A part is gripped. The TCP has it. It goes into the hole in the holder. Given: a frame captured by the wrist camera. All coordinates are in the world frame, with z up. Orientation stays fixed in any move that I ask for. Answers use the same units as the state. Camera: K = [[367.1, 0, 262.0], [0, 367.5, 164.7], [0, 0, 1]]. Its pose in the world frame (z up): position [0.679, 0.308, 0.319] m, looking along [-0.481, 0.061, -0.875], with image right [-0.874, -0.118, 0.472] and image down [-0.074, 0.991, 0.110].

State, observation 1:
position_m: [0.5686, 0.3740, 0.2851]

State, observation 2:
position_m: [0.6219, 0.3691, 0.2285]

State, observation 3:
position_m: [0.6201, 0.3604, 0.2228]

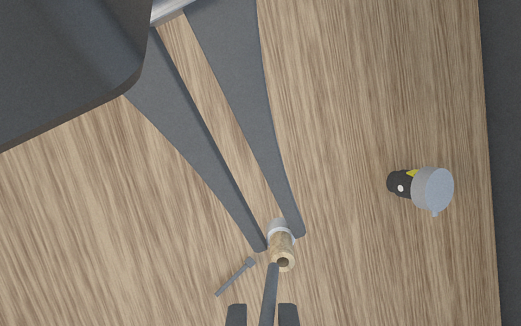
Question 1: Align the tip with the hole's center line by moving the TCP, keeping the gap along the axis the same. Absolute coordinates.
[0.6163, 0.3613, 0.2243]
